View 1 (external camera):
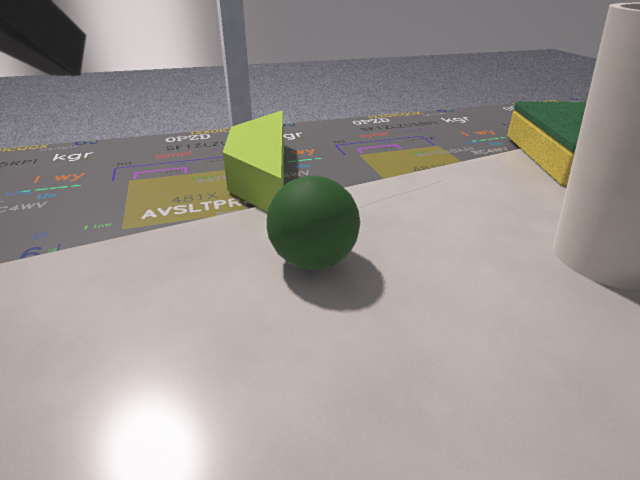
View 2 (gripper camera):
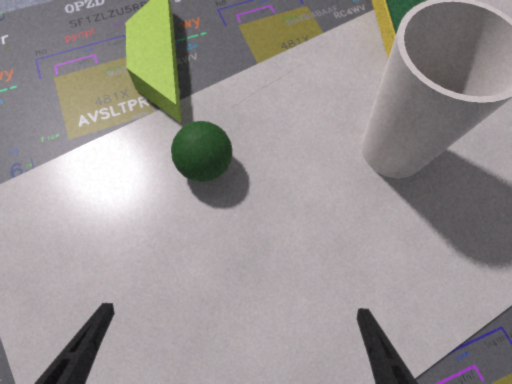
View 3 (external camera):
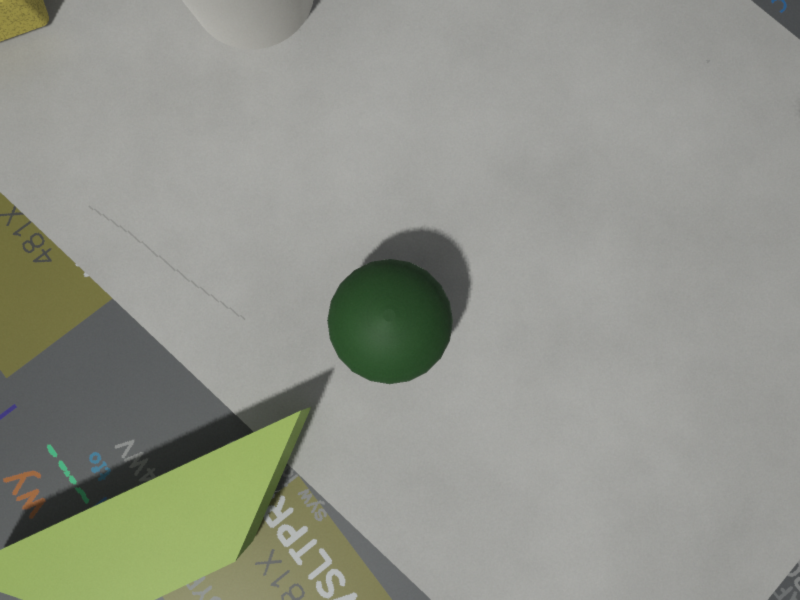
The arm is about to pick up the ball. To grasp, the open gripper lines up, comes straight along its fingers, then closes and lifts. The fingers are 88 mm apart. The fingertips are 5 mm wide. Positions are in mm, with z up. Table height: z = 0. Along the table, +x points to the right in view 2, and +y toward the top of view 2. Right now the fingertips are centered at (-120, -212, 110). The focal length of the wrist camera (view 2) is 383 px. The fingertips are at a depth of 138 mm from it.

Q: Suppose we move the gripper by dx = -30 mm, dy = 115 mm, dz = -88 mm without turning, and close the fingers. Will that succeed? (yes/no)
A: yes

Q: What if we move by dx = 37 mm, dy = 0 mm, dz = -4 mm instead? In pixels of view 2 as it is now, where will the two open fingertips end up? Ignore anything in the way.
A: (217, 309) and (453, 314)

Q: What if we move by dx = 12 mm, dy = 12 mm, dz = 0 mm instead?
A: (151, 274) and (386, 279)

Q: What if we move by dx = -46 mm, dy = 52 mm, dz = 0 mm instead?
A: (21, 176) and (234, 181)
